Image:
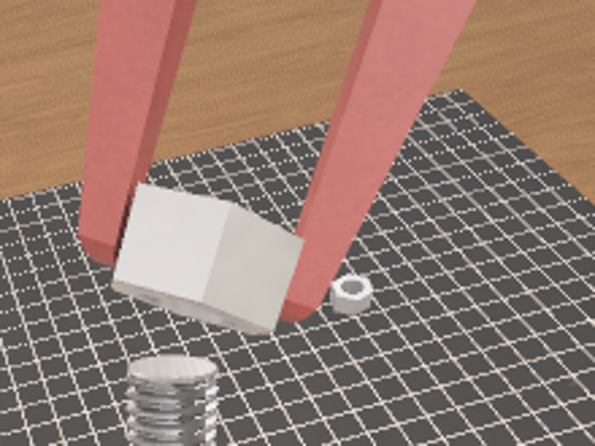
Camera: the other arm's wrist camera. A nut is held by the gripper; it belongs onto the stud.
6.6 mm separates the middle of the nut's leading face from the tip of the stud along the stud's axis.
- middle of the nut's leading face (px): [188, 310]
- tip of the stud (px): [172, 366]
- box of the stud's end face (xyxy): [127, 354, 218, 378]
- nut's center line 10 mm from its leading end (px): [214, 222]
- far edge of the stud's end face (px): [173, 354]
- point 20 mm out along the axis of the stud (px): [177, 182]
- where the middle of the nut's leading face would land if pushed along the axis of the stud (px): [186, 366]
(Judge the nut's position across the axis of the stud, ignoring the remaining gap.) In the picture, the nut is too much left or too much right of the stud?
Too much right
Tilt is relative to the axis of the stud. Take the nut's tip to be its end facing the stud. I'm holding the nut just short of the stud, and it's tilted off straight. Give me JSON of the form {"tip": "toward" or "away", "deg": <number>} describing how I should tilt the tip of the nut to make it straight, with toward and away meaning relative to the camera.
{"tip": "away", "deg": 14.8}
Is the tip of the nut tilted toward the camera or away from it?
toward
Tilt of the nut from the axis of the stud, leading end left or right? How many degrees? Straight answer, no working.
left, 15.8°
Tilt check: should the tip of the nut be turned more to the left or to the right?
right
